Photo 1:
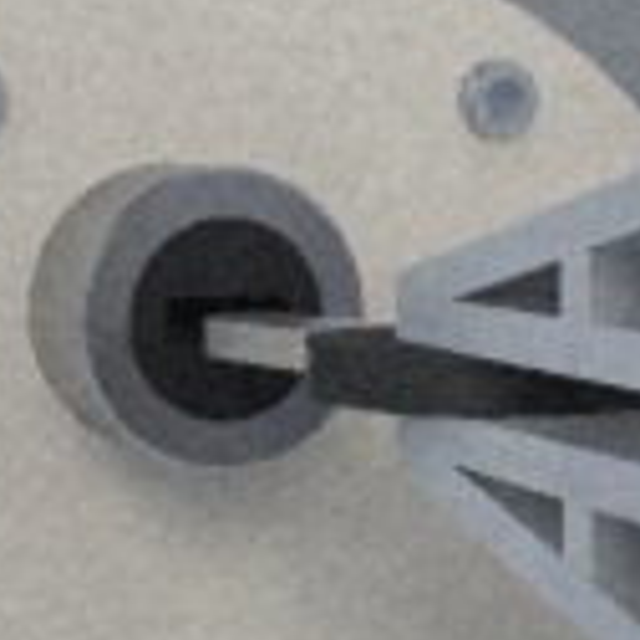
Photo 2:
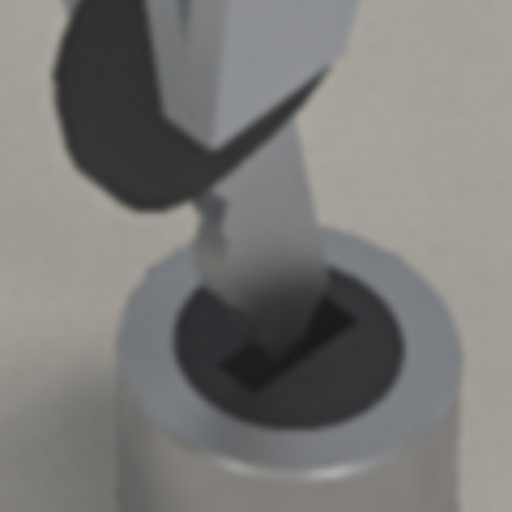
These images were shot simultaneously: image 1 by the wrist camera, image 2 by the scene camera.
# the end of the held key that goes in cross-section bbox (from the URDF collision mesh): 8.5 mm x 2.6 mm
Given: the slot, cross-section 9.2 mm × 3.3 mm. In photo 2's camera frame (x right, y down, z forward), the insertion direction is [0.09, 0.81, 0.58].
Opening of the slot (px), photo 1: (226, 319)
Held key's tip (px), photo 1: (236, 330)
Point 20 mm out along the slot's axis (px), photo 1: (329, 342)
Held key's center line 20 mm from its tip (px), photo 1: (392, 352)
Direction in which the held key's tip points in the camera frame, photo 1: [-0.56, -0.01, 0.83]
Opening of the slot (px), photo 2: (288, 343)
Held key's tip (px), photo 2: (273, 337)
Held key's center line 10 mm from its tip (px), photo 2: (252, 243)
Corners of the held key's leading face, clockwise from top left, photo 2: (244, 338), (272, 313), (301, 336), (273, 361)
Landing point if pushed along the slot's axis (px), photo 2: (272, 341)
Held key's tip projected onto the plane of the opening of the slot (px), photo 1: (234, 329)
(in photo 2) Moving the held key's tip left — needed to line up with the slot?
No
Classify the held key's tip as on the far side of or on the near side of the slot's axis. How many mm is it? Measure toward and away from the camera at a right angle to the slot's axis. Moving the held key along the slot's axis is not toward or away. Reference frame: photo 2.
Far side, 0.1 mm
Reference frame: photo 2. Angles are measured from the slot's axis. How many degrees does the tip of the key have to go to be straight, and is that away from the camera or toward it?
7.6°, toward the camera
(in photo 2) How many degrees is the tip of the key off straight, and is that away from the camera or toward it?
7.6°, away from the camera
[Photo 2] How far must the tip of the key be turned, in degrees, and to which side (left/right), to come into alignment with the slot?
7.7 degrees, left
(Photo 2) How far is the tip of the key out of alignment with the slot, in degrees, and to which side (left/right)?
7.7 degrees, right
